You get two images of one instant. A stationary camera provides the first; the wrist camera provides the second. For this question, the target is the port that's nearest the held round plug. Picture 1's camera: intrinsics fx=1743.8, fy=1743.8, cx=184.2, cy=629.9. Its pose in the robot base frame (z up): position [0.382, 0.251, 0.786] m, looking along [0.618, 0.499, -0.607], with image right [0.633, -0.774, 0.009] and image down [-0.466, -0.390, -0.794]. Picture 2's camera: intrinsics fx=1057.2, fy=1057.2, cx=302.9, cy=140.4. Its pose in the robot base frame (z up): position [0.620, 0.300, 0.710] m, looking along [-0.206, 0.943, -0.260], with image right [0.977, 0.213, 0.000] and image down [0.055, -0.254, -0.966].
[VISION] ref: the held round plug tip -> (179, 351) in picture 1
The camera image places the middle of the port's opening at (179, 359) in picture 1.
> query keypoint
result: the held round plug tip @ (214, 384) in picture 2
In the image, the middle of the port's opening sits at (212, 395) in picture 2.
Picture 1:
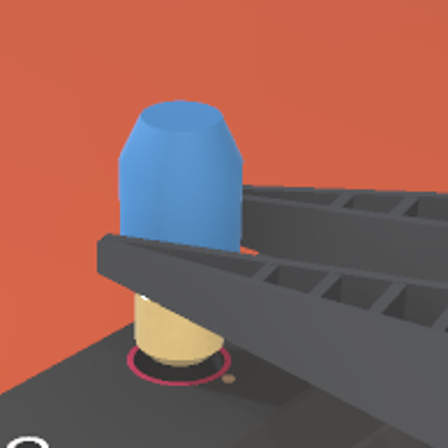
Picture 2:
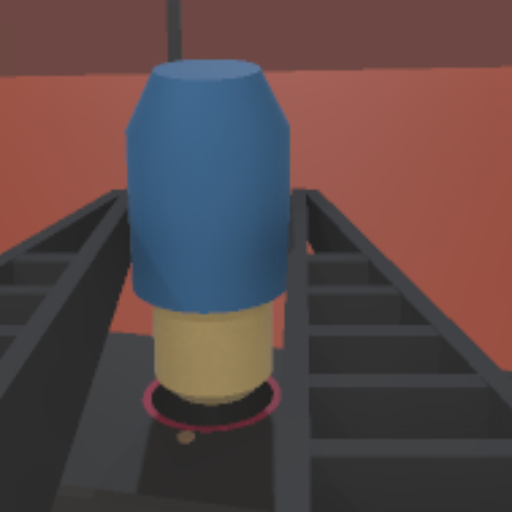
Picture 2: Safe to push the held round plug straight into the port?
Yes. It's lined up and straight, so guide it straight in.
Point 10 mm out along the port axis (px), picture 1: (179, 305)
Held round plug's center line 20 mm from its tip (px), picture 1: (180, 239)
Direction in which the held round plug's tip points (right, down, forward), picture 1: [-0.01, 0.79, 0.61]
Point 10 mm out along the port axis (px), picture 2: (210, 322)
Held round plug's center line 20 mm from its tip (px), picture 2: (210, 234)
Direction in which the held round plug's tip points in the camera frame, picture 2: [0.00, 0.97, 0.26]
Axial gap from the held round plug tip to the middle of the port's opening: 1.5 mm
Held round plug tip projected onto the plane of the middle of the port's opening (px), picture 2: (214, 395)
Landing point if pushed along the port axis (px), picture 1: (179, 359)
